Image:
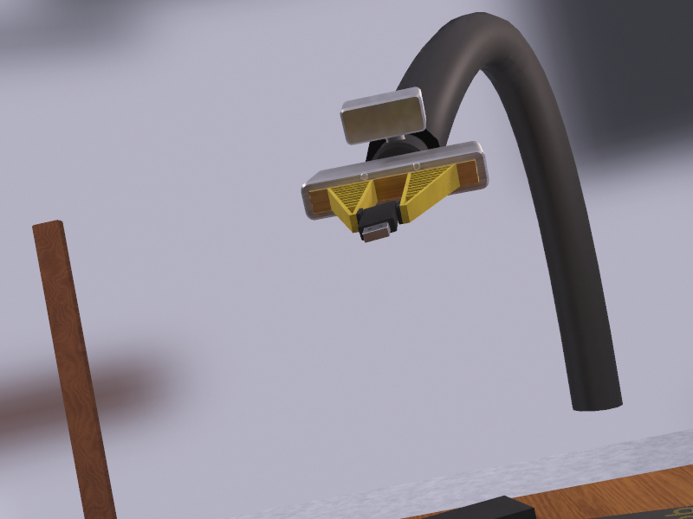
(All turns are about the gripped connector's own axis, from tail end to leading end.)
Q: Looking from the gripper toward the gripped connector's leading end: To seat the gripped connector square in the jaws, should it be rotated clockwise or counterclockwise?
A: counterclockwise
